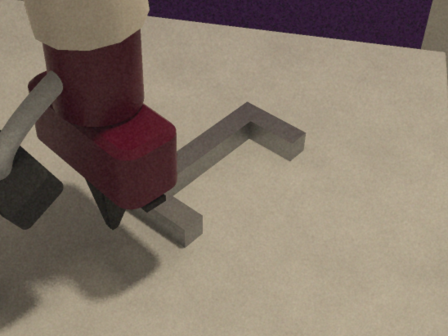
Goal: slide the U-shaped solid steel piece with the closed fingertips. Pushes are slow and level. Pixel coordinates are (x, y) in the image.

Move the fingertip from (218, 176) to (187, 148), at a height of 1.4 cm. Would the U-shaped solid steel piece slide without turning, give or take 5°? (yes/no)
no
